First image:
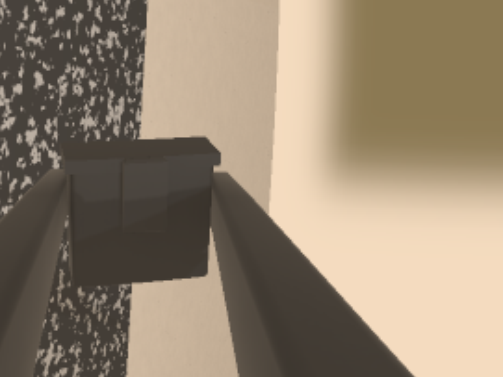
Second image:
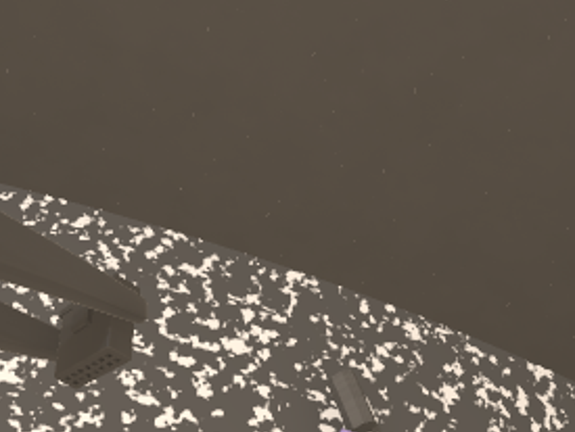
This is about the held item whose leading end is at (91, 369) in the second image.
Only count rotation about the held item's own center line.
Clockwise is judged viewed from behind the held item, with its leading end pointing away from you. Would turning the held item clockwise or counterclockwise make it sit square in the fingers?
Clockwise

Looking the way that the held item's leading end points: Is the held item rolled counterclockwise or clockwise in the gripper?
Counterclockwise

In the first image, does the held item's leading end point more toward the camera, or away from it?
Away

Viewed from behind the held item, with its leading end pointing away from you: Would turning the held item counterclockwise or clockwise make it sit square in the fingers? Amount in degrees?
11 degrees clockwise

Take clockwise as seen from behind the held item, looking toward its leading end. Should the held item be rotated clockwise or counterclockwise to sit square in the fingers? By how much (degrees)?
11 degrees clockwise

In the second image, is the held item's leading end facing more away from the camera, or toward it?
Toward
